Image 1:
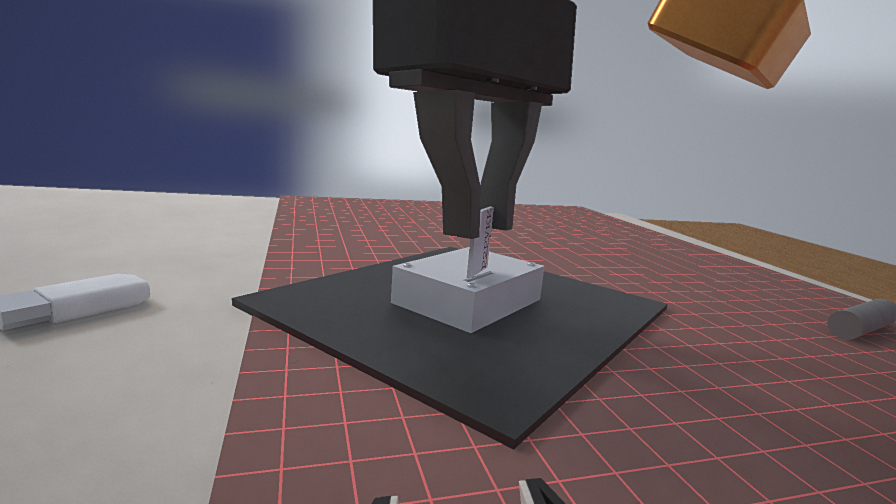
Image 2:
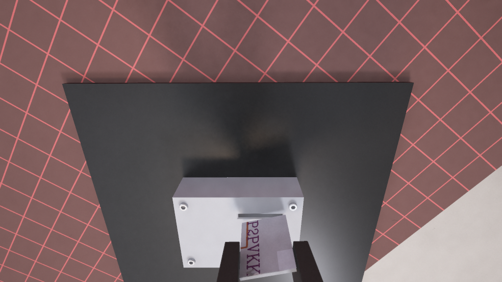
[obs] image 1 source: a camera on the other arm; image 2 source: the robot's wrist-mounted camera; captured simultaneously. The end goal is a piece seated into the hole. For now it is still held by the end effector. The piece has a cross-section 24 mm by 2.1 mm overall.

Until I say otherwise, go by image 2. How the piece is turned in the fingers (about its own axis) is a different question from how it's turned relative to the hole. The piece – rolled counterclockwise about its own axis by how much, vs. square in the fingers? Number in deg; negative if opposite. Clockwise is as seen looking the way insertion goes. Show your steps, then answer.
Across its leading end, its midline runs from (242, 224) to (285, 215)
Square in the fingers, that would run from (241, 220) to (286, 220)
So it's rolled about 13° counterclockwise
So: +13
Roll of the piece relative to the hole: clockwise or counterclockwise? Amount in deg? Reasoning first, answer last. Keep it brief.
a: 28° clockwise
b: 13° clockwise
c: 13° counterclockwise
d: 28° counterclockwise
Across its leading end, its midline runs from (242, 224) to (285, 215)
Matched to the hole, that would run from (241, 220) to (286, 220)
So it's rolled about 13° counterclockwise
So: c
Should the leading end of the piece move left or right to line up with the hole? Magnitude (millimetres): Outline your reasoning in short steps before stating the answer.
Leading end at (263, 220), hole at (260, 216)
Gap along the axis ≈ 2.1 mm
Pushed straight in, it lands at (263, 217)
Its miss has a component of 3.2 px right
Scale that way ≈ 1.83 px/mm
Offset = 3.2 / 1.83 = 1.7 mm
So: 1.7 mm left
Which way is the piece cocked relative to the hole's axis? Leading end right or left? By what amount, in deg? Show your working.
Leading end at (263, 220)
30 mm back along its center line: (267, 270)
If it were straight, that would be at (267, 270)
The difference has a component of 0.0 px left
At about 2.4 px/mm, that's 0.0 / 2.4 = 0.0 mm
Its tail end leans asin(0.0 / 30) = 0° that way
So: 0°
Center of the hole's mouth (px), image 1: (480, 276)
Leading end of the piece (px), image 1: (477, 272)
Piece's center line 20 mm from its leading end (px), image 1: (481, 233)
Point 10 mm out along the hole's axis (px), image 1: (482, 257)
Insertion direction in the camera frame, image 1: [-0.08, 0.96, 0.25]
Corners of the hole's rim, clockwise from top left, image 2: (238, 214), (282, 214), (282, 218), (238, 218)
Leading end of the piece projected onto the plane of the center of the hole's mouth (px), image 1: (477, 276)
